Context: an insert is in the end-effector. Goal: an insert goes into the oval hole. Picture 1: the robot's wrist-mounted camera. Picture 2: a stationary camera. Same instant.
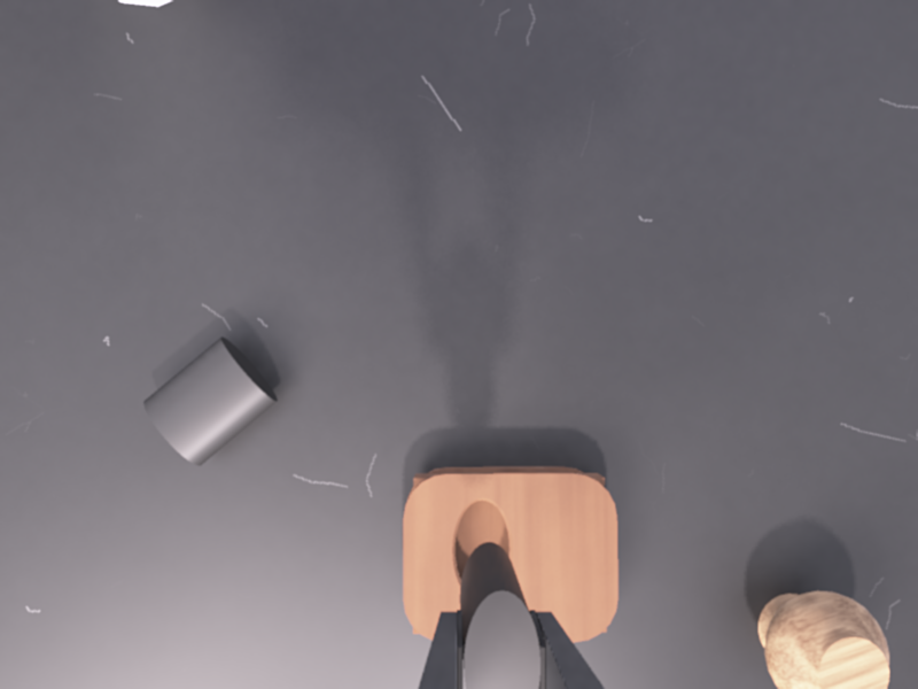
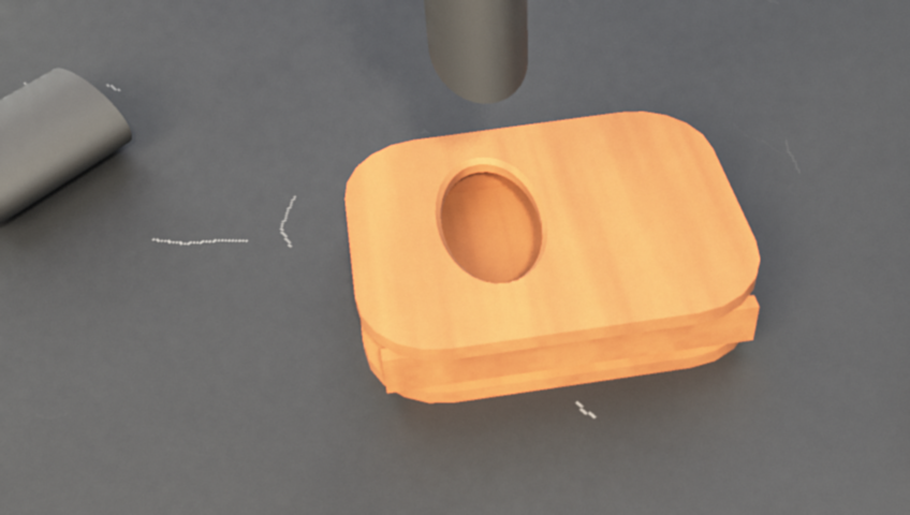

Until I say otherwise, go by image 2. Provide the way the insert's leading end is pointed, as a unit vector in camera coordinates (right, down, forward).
[0.06, 0.70, 0.71]

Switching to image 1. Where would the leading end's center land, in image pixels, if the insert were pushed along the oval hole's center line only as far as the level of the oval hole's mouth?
[480, 553]

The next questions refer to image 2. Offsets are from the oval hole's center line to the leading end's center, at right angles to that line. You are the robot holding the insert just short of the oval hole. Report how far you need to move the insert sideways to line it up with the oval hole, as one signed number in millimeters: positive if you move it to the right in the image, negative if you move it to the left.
+0.8 mm

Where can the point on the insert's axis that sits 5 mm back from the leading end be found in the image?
[476, 23]

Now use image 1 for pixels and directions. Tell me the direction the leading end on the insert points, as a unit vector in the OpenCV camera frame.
[-0.02, 0.05, 1.00]

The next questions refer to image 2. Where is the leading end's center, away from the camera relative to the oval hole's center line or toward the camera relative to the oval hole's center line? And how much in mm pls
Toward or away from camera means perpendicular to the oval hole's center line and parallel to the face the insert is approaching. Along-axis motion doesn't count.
toward, 1.1 mm

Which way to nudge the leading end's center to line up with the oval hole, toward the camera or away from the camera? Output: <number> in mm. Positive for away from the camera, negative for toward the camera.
+1.1

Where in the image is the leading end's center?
[477, 47]

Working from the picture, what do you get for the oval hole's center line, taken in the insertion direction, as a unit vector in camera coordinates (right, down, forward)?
[0.06, 0.70, 0.71]

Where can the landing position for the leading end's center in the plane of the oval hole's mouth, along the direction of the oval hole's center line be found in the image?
[487, 221]

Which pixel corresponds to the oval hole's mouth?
[490, 217]

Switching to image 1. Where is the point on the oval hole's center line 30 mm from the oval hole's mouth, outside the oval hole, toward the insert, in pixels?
[489, 580]

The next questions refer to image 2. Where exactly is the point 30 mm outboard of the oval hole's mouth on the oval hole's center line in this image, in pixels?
[484, 97]

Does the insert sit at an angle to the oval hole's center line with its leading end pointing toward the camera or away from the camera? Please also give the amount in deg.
away, 0.2 degrees

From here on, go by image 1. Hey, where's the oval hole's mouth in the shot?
[482, 550]

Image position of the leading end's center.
[489, 598]
